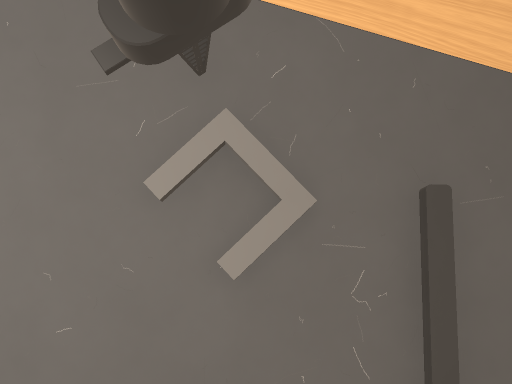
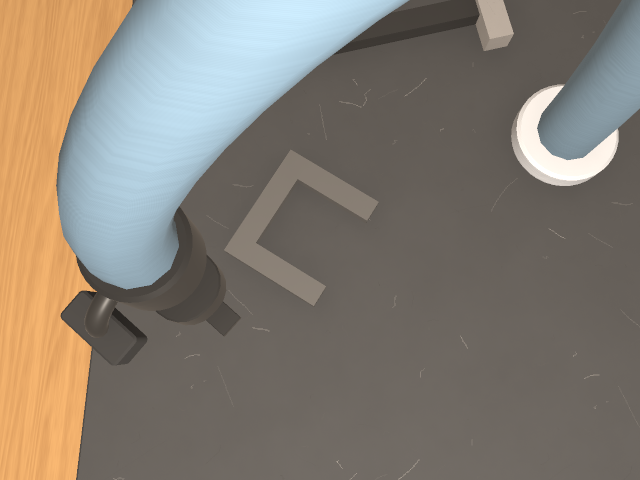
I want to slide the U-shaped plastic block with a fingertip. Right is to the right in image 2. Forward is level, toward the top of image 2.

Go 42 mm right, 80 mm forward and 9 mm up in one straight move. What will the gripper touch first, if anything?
Nothing
